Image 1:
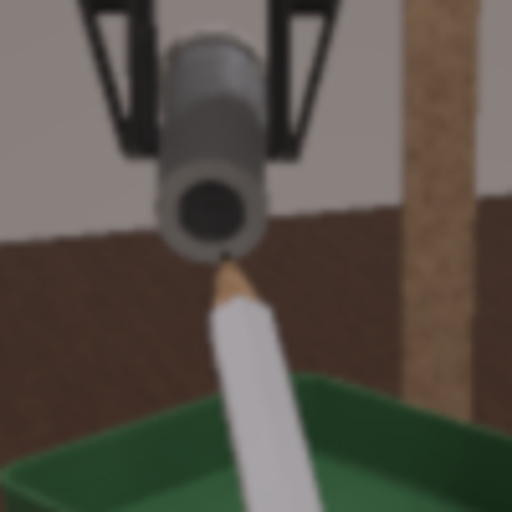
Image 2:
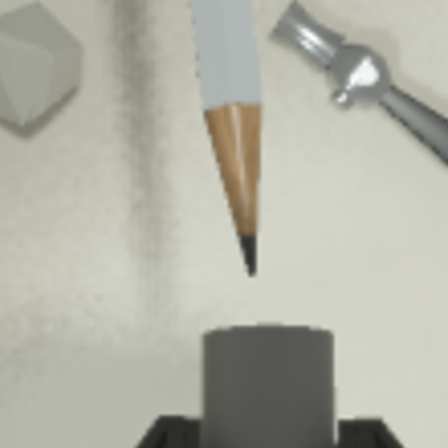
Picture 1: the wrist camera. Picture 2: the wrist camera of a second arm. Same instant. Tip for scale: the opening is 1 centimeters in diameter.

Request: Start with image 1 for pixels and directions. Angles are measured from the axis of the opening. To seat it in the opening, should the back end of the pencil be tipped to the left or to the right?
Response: left
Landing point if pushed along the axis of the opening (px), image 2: (252, 338)
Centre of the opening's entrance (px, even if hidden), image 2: (268, 336)
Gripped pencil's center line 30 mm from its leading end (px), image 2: (223, 29)
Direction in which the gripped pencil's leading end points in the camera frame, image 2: [0.12, 0.99, 0.01]
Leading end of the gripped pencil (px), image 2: (252, 276)
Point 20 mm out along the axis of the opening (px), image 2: (266, 172)
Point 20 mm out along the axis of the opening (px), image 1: (209, 292)
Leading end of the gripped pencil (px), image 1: (224, 252)
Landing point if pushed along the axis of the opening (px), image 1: (224, 223)
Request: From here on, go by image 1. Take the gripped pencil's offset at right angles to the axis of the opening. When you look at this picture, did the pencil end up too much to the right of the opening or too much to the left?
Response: right
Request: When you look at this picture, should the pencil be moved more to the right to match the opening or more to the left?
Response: left
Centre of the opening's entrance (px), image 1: (211, 212)
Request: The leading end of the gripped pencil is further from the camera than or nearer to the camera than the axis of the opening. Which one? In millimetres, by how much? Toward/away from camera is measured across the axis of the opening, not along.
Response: Further, 1.5 mm
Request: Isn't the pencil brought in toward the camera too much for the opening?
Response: No
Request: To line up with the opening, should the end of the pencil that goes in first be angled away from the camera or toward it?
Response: toward
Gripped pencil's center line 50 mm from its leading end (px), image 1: (271, 459)
